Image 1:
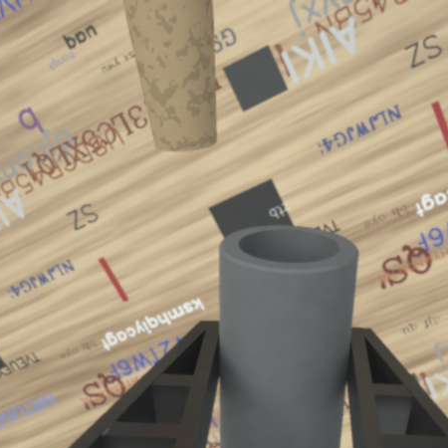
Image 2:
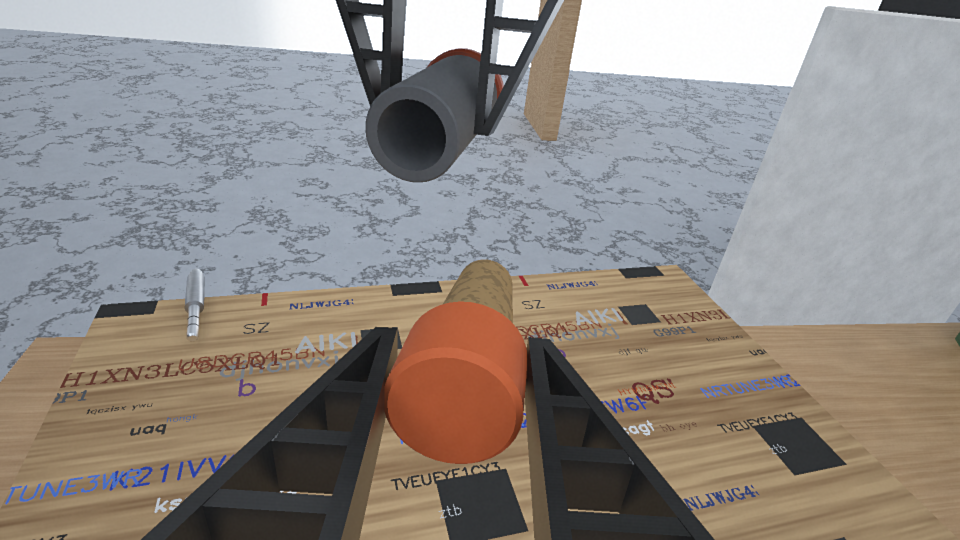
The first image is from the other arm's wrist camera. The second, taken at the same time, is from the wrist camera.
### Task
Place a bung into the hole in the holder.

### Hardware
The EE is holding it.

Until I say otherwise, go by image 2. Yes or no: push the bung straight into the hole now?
No. Swing the bung's back end 5 degrees left and 6 degrees down in the image, pivoting on its tip. Shift the bung 18.3 mm left and 28.3 mm up in the image. Then slide it straight in.
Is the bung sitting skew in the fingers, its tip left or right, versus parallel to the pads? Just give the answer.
right
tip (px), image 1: (186, 143)
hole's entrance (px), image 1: (289, 244)
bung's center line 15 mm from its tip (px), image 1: (175, 59)
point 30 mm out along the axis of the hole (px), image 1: (299, 26)
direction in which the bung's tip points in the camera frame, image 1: [0.04, 0.89, 0.46]
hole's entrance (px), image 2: (411, 136)
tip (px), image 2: (485, 284)
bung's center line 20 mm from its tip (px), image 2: (473, 330)
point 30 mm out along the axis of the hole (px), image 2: (353, 184)
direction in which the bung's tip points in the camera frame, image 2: [0.12, -0.40, 0.91]
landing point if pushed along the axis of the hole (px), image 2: (494, 262)
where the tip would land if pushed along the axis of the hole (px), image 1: (187, 195)
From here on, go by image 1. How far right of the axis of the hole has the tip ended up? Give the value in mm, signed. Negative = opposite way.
-17.2
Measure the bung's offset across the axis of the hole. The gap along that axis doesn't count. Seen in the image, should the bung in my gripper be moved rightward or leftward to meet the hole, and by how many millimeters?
Rightward, 17.2 mm
